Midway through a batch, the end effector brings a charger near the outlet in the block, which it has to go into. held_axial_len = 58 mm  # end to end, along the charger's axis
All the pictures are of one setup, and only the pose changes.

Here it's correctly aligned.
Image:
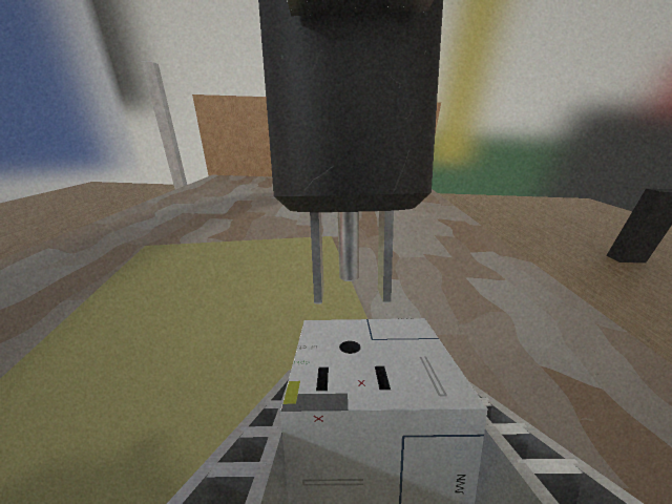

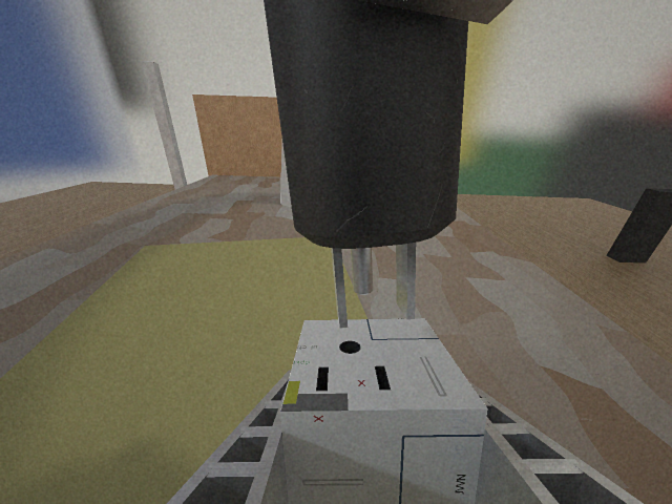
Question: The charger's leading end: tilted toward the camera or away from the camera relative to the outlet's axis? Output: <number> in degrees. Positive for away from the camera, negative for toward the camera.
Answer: +5
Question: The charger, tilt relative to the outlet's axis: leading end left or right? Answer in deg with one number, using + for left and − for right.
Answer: -3
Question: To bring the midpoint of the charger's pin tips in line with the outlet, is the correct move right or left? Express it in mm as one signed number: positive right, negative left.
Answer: -4
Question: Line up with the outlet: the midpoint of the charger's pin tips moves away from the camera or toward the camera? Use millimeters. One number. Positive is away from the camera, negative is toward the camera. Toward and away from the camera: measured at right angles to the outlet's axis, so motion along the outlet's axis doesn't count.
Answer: 0
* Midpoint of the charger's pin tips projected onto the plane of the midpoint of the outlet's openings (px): (368, 363)

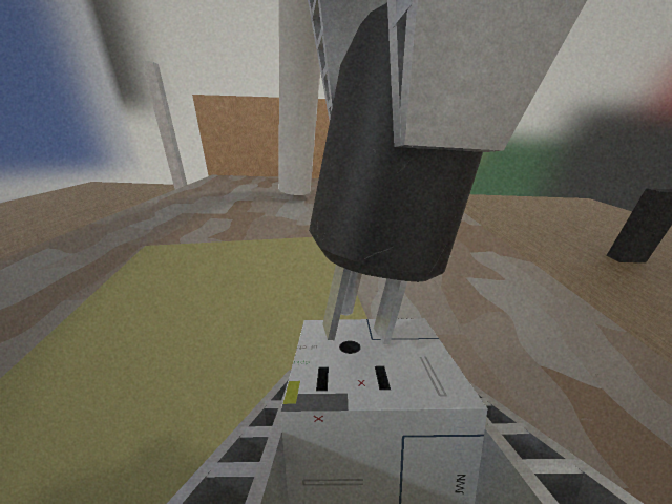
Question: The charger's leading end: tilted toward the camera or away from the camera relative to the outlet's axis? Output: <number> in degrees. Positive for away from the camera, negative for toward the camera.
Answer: -1
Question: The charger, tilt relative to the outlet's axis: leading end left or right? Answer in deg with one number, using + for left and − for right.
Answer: +13
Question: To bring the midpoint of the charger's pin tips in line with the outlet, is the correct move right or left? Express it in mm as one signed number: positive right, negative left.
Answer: 0
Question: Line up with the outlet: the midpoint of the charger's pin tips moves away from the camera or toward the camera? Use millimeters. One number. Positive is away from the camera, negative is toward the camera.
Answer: -5
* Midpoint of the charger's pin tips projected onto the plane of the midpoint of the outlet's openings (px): (349, 349)
